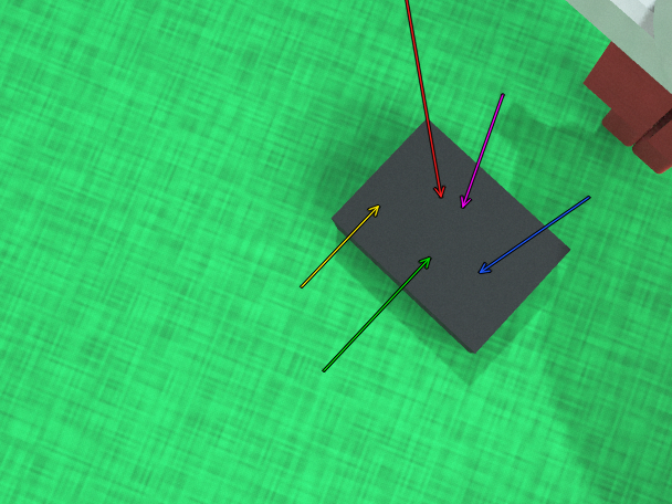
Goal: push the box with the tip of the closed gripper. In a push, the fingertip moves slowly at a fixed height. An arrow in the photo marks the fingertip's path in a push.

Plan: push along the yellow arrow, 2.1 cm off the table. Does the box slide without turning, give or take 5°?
No.
